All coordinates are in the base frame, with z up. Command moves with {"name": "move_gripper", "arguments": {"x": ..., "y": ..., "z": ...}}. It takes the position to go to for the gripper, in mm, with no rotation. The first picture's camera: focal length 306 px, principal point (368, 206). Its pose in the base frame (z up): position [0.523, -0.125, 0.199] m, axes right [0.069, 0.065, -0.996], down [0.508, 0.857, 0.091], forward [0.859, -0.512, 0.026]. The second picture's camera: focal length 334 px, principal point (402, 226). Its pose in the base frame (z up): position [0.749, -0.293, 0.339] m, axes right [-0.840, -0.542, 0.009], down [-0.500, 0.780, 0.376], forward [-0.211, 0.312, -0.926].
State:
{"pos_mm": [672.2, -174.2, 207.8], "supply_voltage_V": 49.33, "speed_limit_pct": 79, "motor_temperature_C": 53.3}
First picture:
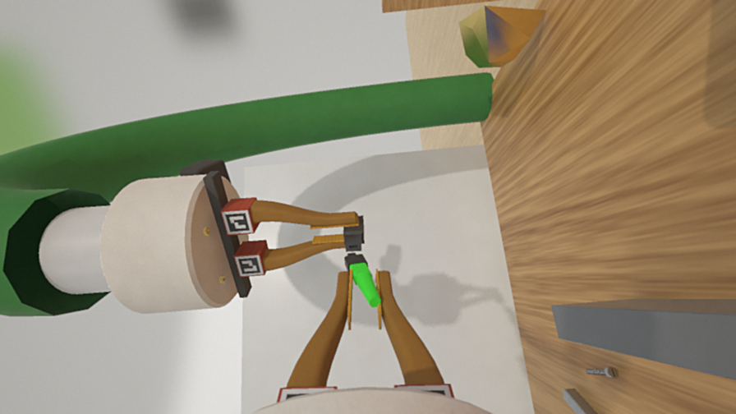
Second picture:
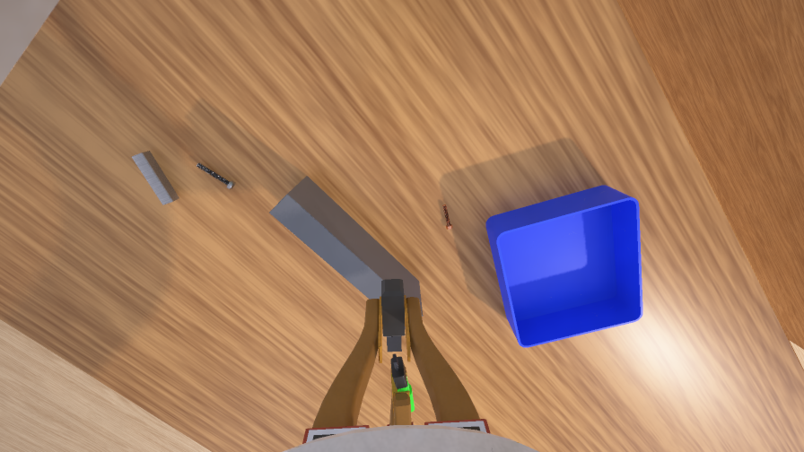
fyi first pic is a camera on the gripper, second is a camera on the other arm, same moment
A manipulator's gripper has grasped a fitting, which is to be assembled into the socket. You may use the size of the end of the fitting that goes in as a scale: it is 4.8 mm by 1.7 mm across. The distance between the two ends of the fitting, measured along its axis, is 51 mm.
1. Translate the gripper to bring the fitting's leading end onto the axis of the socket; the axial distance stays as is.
{"name": "move_gripper", "arguments": {"x": 672.1, "y": -174.2, "z": 206.7}}
